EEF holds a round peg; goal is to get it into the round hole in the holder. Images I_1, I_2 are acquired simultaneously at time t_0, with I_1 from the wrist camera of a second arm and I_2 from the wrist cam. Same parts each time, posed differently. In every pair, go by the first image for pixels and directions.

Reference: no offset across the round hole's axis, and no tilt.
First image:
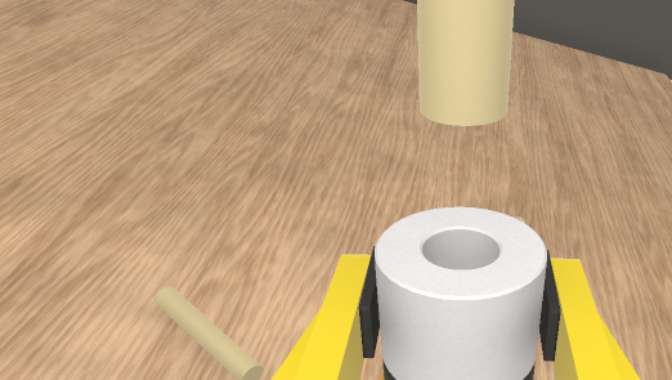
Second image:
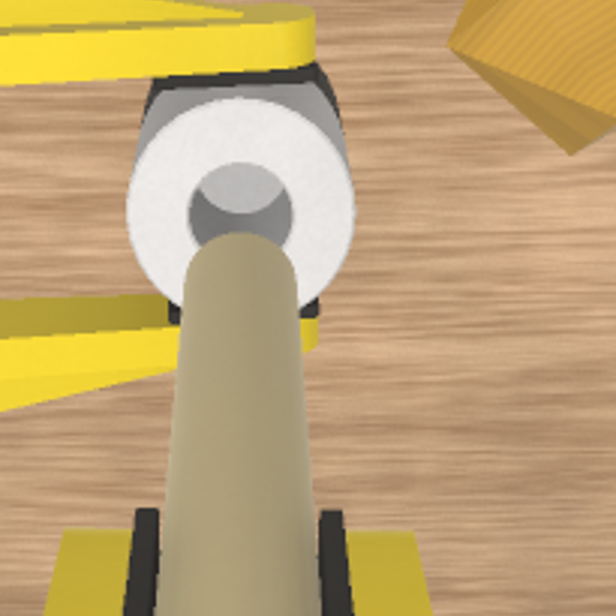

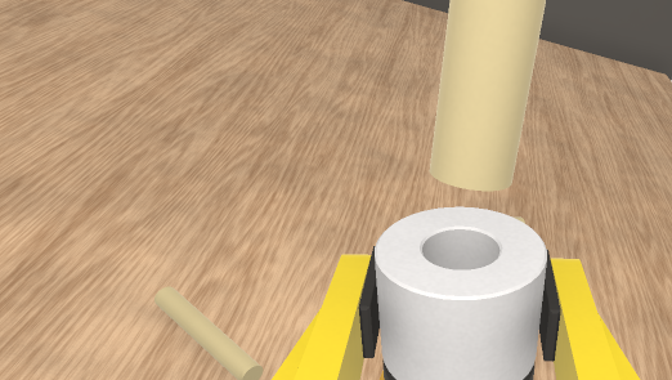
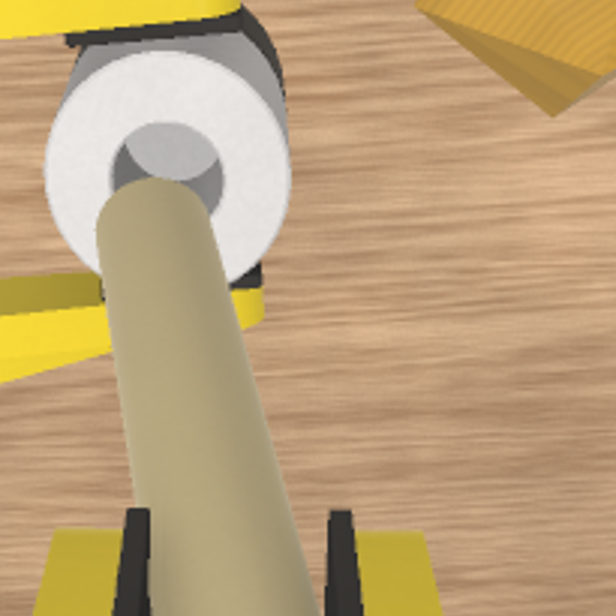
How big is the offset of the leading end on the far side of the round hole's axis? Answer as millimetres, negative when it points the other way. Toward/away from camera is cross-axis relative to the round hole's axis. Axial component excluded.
-1

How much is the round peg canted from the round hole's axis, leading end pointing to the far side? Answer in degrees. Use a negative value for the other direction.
-8

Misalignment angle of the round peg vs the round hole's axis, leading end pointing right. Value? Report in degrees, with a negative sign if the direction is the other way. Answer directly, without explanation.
-7
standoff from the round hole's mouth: 12 mm

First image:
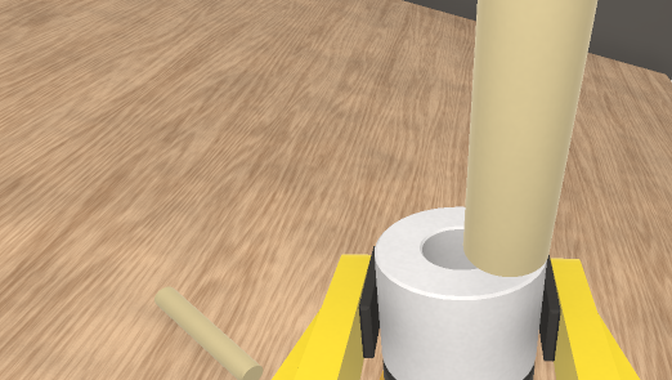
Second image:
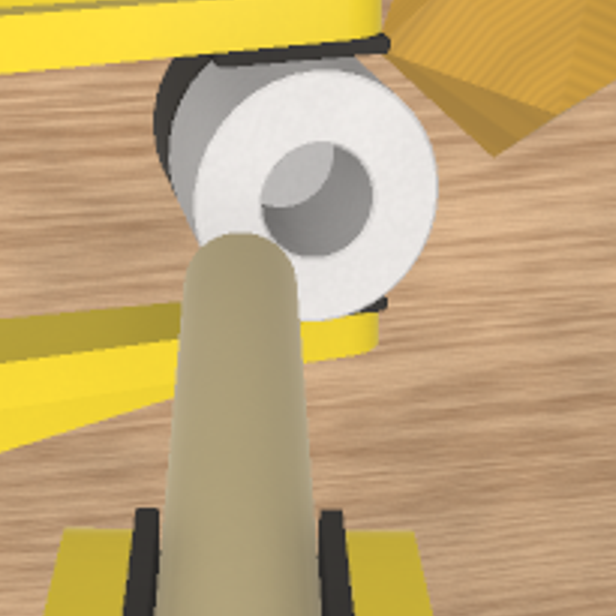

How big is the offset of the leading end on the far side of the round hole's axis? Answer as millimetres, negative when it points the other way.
-9

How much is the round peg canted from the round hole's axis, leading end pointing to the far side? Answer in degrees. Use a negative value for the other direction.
10

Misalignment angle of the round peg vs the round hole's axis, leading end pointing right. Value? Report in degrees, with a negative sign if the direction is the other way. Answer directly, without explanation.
-2
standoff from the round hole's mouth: 6 mm
